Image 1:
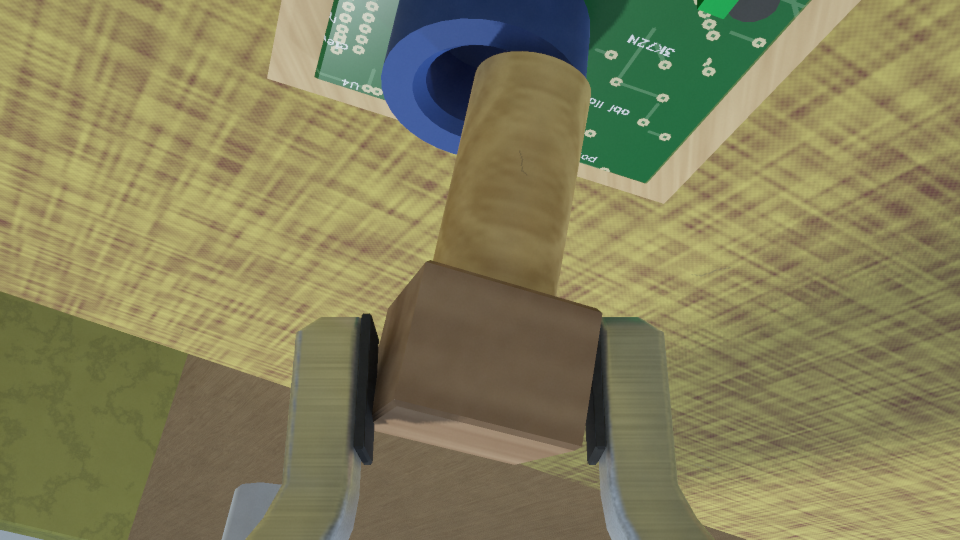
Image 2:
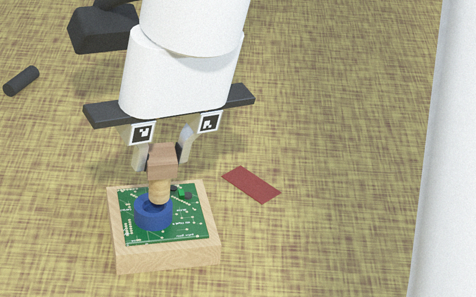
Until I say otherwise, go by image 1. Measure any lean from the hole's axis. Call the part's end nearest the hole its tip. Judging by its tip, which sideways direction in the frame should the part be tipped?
Left

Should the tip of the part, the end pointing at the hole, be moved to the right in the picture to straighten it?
No

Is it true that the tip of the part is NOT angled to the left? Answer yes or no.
yes

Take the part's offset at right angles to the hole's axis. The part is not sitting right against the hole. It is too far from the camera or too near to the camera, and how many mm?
Too near to the camera, by 4.8 mm.

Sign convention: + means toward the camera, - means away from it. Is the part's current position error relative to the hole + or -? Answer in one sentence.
The error is +.

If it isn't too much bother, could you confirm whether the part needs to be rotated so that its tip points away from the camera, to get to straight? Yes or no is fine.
Yes

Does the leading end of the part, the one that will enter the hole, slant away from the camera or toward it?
toward

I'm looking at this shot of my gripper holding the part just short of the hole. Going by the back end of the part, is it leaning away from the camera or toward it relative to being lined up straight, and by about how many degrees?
Away from the camera, 10.5°

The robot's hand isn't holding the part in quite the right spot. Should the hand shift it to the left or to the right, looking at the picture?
It should shift it to the left.
